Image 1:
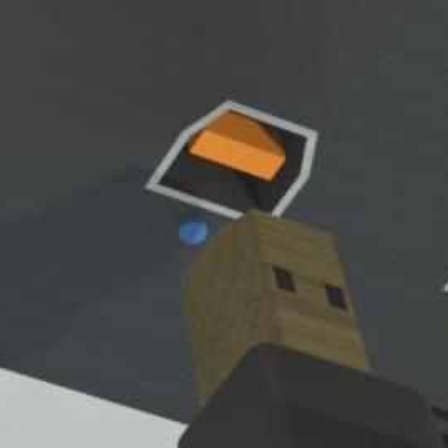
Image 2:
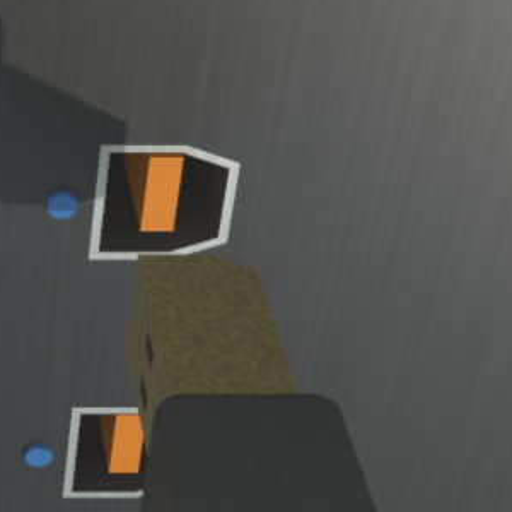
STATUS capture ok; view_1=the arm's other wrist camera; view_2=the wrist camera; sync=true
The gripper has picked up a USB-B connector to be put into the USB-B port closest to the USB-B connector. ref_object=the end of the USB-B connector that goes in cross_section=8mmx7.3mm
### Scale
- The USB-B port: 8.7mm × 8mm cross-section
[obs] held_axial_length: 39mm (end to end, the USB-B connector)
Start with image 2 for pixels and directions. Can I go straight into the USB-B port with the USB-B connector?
Yes. It's lined up and straight, so slide it straight in.

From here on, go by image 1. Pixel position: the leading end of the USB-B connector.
x=262, y=257

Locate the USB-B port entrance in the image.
x=239, y=163

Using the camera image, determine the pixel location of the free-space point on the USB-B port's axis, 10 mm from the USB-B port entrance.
x=265, y=273

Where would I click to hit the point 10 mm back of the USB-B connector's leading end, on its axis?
x=292, y=386

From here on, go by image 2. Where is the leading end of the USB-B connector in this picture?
x=189, y=299

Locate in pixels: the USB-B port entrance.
x=163, y=203

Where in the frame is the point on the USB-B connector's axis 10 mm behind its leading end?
x=225, y=432

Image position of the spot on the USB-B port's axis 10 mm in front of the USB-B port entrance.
x=193, y=315

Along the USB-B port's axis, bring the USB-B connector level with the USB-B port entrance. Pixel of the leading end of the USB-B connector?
x=164, y=203

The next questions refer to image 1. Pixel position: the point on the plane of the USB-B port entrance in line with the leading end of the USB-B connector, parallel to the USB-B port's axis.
x=239, y=163
